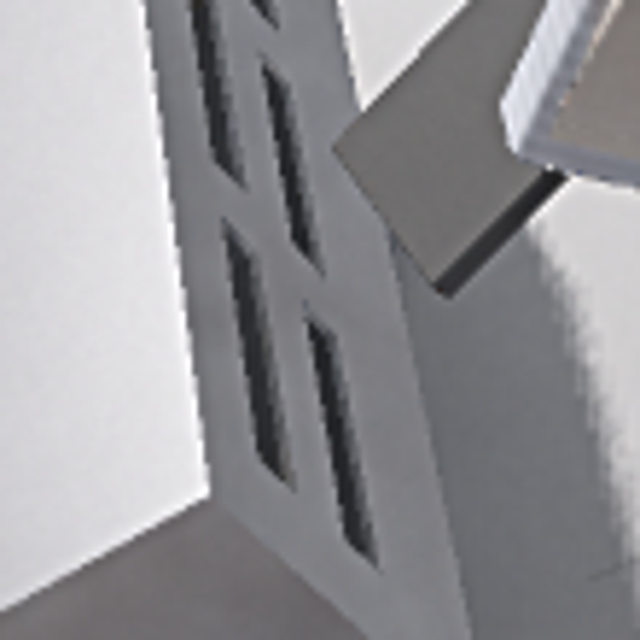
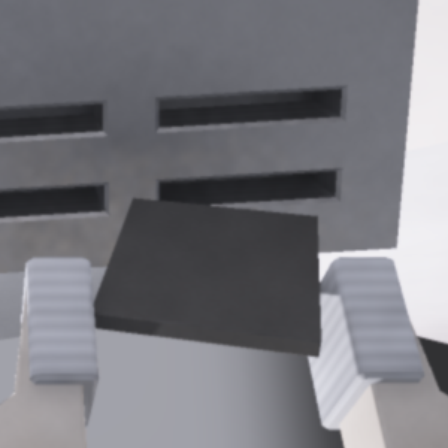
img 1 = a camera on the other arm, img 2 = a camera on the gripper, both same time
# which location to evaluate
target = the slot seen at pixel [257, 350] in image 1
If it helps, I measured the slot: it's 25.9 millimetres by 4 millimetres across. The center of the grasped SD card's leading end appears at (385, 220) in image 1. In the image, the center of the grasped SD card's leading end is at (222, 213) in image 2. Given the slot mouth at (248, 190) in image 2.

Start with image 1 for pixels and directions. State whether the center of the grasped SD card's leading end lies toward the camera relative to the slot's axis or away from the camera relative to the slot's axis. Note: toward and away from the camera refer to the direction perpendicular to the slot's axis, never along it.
Away
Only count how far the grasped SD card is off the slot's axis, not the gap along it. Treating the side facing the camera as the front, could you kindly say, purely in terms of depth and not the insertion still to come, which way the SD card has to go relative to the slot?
Toward the front
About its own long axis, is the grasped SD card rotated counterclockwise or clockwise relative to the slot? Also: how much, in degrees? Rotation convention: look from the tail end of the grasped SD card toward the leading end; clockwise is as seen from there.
3.7 degrees clockwise
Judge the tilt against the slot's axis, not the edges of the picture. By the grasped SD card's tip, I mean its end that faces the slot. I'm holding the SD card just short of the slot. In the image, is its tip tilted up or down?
Down
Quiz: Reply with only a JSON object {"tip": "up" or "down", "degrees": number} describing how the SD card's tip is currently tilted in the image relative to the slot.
{"tip": "down", "degrees": 15.4}
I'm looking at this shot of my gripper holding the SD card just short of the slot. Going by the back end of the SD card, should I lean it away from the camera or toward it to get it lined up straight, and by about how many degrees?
Toward the camera, 9.3°
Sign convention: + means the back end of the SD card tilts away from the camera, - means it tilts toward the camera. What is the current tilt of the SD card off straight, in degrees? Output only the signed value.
+9.3
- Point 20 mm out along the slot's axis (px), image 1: (474, 225)
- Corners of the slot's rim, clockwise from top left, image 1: (226, 224), (254, 253), (291, 485), (261, 457)
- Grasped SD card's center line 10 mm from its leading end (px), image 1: (475, 127)
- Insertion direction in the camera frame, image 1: [-0.84, 0.43, 0.34]
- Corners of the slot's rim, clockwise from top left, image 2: (159, 182), (338, 171), (336, 198), (159, 209)
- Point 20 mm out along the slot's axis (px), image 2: (289, 234)
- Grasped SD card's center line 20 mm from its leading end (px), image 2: (210, 282)
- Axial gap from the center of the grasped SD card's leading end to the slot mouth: 12.6 mm
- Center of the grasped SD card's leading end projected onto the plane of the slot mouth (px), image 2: (202, 187)
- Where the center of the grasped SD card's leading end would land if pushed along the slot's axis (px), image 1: (254, 297)
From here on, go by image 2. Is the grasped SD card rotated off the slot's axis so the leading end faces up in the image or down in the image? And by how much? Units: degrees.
6.8 degrees up
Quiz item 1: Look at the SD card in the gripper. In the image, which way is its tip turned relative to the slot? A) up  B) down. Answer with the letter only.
A
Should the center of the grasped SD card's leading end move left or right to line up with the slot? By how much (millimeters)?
6.8 mm right
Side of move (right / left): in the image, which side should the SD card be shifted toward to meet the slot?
Right
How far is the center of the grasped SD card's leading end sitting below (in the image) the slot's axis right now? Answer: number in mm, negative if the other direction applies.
-0.5
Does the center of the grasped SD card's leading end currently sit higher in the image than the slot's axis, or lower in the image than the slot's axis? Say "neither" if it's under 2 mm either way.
neither
